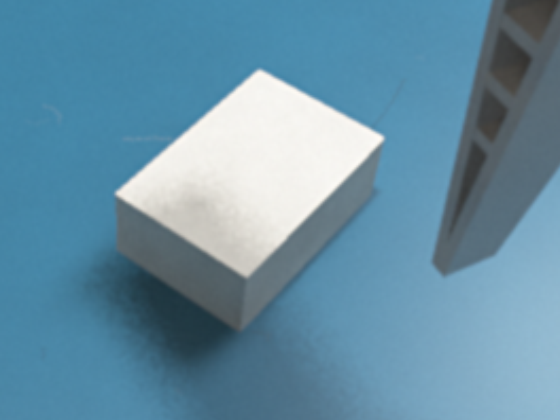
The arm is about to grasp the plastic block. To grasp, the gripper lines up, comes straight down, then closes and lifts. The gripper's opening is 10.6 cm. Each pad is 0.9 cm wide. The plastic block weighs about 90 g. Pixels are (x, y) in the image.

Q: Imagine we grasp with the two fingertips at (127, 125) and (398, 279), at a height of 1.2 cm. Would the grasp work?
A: Yes
